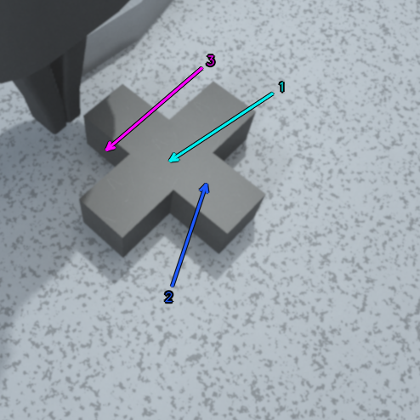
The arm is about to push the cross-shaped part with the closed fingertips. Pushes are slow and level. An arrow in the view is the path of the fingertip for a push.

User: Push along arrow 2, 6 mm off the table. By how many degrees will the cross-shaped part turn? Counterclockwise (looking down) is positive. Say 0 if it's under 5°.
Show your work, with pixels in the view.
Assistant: The push goes from (172, 285) to (206, 184).
In the view, it goes mostly up.
The center of mass is at (169, 166). Projected to the push's height, it's at (168, 173).
The push's line passes right of the center of mass.
Pushing up, right of the center of mass, turns it counterclockwise.
Answer: 30
